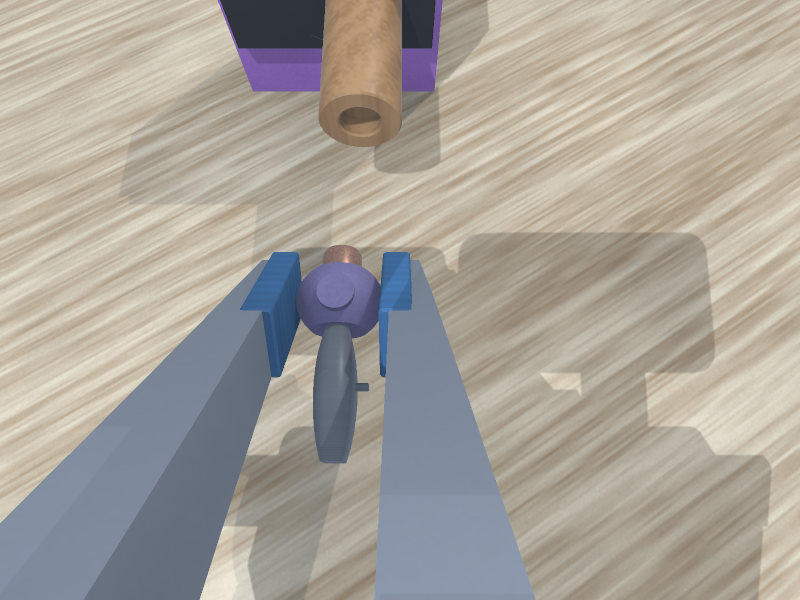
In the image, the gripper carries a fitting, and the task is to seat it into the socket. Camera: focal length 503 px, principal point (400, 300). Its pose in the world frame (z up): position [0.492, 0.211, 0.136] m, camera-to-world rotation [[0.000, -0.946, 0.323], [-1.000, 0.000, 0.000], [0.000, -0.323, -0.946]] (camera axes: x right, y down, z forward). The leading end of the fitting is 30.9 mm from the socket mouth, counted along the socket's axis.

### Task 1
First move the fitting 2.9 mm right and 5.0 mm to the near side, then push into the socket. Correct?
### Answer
Not yet. Tilt the fitting's back end 2 degrees to the far side, pivoting on its tip. Then make that move, and slide it straight in.
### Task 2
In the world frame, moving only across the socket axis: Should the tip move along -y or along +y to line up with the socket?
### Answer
-y
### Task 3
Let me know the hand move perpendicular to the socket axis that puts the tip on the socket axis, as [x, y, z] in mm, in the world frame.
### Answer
[0.0, -3.4, 4.6]
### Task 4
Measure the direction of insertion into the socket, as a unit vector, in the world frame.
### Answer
[1.00, 0.00, 0.00]
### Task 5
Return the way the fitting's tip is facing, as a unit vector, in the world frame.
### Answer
[1.00, 0.00, -0.04]
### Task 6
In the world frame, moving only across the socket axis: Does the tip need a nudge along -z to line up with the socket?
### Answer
No
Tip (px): (342, 252)
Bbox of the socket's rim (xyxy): [339, 108, 381, 135]
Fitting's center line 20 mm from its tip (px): (338, 339)
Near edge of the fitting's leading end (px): (342, 244)
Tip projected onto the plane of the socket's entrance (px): (347, 135)
